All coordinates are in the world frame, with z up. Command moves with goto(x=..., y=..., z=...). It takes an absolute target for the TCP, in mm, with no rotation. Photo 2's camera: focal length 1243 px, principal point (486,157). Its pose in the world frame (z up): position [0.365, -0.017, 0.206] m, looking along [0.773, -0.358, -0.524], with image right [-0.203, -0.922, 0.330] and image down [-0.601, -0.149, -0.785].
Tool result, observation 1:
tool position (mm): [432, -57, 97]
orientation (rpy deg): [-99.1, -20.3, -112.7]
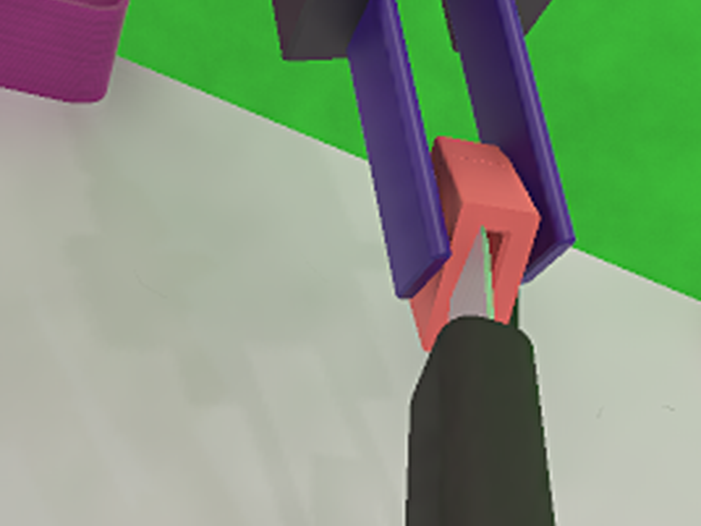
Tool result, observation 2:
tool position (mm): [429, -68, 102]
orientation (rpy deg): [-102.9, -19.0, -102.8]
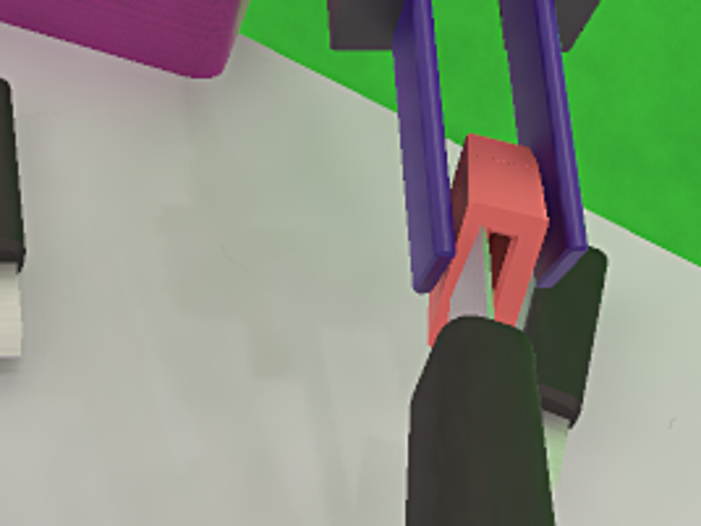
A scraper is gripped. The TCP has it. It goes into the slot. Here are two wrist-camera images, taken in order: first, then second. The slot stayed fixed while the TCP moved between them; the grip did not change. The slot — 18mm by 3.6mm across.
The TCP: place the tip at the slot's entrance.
goto(x=432, y=-74, z=95)
